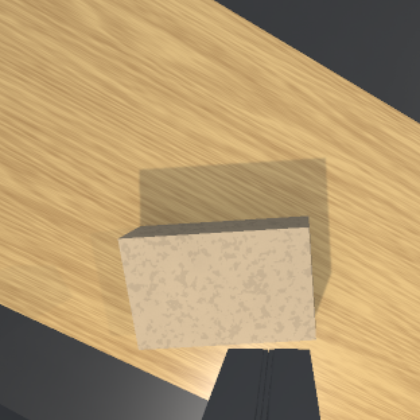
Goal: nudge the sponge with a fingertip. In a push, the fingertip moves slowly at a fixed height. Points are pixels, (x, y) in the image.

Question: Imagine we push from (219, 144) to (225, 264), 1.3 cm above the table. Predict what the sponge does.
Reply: It slides along with almost no turn.
